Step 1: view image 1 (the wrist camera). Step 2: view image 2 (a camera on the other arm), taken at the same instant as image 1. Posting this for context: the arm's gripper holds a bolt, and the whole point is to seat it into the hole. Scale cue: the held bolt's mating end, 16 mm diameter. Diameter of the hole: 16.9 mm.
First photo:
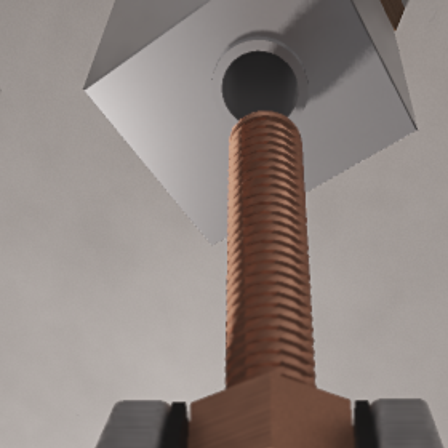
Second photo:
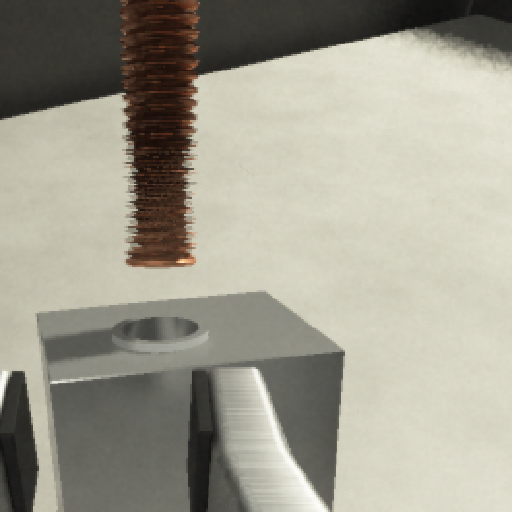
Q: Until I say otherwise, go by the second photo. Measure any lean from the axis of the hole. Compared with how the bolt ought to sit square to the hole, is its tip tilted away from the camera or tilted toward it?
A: Toward it
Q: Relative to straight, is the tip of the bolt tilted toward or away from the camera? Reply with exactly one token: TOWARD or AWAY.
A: TOWARD
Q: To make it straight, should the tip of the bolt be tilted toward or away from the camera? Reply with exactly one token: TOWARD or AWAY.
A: AWAY
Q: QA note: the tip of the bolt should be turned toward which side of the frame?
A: Right
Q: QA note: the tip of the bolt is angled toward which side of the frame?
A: Left
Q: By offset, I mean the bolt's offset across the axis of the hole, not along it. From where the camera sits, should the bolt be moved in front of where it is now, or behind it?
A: in front
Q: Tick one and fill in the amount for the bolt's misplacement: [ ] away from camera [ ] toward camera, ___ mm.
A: Away from camera, 5 mm
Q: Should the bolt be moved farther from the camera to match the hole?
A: No
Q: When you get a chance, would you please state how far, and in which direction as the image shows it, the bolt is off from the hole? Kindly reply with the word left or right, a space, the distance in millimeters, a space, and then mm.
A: right 1 mm
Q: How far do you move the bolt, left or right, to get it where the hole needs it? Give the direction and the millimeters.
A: 1 mm left
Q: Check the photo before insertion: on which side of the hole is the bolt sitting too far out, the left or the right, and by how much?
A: The right, 1 mm
